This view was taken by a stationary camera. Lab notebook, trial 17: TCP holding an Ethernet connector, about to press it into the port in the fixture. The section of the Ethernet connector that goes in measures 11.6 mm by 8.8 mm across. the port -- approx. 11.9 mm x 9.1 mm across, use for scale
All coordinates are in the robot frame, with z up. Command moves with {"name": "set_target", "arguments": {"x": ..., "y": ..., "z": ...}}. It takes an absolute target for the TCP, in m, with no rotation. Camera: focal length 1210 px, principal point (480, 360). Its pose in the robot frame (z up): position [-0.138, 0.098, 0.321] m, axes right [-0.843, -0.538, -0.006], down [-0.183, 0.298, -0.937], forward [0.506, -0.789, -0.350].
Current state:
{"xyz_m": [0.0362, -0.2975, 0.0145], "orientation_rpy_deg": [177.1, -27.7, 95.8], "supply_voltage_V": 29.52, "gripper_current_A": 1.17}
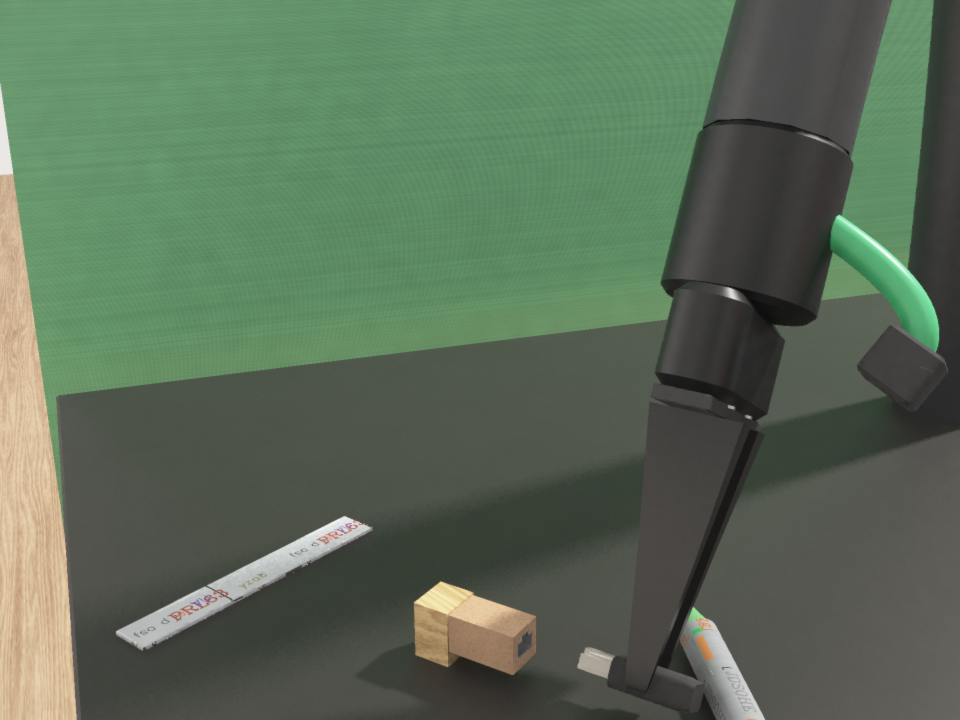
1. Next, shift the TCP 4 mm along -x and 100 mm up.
{"name": "set_target", "arguments": {"x": 0.0322, "y": -0.2975, "z": 0.1145}}
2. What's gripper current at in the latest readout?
1.17 A
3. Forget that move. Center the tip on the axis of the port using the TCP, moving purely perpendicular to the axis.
{"name": "set_target", "arguments": {"x": 0.0362, "y": -0.2934, "z": 0.0144}}
